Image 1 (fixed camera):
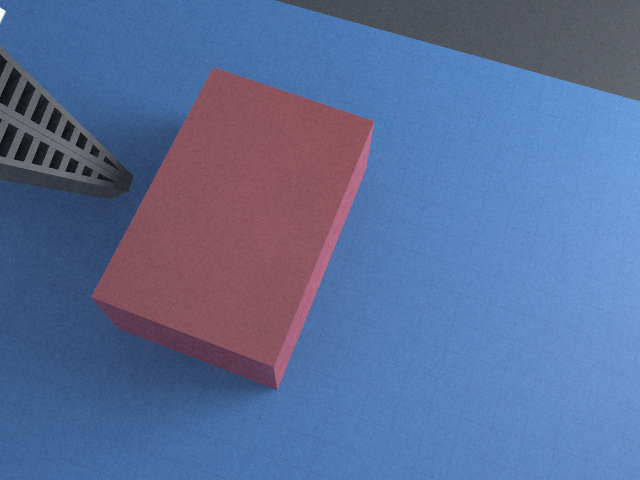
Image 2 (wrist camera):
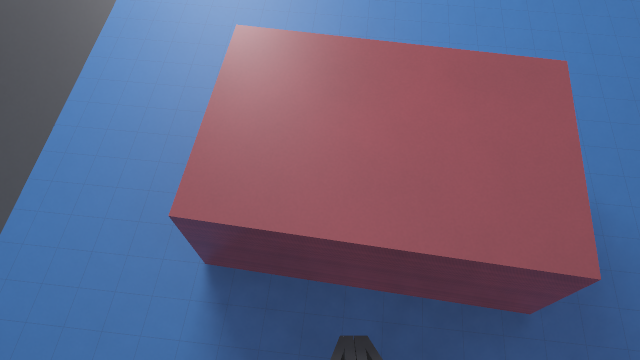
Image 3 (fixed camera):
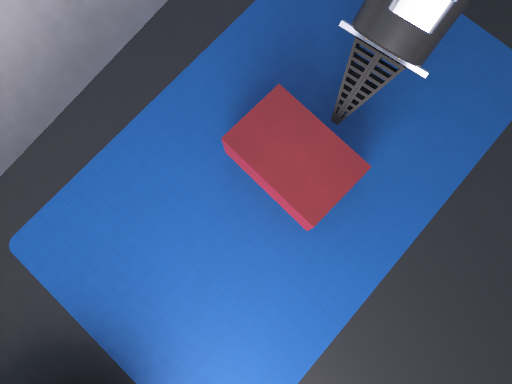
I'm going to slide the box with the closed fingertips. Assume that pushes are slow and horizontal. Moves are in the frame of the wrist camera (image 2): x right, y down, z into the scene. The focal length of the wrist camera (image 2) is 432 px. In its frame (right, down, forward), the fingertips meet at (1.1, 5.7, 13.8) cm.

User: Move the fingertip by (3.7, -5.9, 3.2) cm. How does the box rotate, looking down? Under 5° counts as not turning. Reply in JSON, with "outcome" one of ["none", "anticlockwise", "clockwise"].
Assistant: {"outcome": "anticlockwise"}
